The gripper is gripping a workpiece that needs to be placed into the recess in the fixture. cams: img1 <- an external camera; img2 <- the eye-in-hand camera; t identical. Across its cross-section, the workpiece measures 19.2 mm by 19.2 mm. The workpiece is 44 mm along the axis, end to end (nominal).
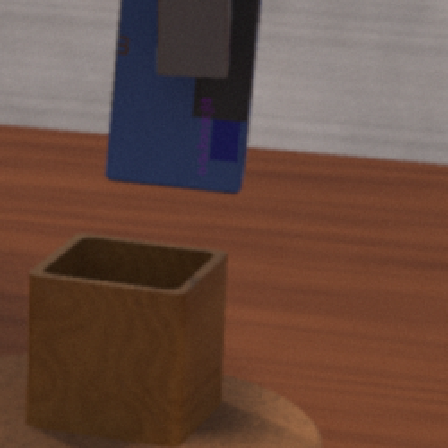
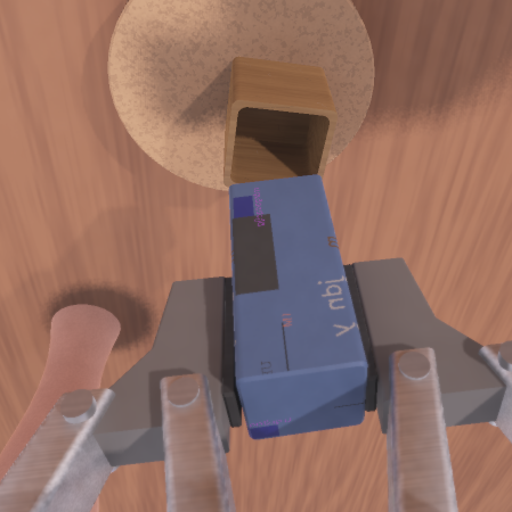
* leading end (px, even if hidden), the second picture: (278,212)
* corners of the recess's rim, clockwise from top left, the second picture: (238,106), (331,116), (313,189), (229,182)
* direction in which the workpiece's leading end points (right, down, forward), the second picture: [-0.13, -0.65, 0.75]
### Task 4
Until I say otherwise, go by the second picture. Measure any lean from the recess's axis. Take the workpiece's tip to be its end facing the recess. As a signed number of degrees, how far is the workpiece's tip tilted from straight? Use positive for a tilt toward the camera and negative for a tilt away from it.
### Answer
+3°
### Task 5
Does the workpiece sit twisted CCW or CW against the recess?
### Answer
It sits twisted 13° CCW.
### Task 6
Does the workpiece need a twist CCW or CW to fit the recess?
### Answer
It needs a 13° twist CW.
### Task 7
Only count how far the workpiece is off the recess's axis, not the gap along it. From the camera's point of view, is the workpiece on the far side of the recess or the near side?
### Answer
The far side
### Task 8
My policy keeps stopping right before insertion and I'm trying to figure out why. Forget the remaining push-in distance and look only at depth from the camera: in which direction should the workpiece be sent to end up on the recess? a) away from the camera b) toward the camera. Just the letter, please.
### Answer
b
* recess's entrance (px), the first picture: (129,262)
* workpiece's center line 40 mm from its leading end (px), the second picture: (301,379)
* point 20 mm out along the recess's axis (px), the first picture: (133,129)
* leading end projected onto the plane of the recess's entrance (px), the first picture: (172,268)
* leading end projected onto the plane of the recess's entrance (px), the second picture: (274,173)
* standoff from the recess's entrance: 14.4 mm
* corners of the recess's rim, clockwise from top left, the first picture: (39,272), (84,236), (217,253), (176,290)
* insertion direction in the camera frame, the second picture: [-0.10, -0.62, 0.78]
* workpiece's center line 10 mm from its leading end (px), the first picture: (182,104)
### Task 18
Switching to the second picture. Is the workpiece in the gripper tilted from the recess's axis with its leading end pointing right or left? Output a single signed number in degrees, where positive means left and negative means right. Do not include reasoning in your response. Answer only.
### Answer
1
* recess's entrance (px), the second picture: (278,150)
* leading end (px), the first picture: (176,172)
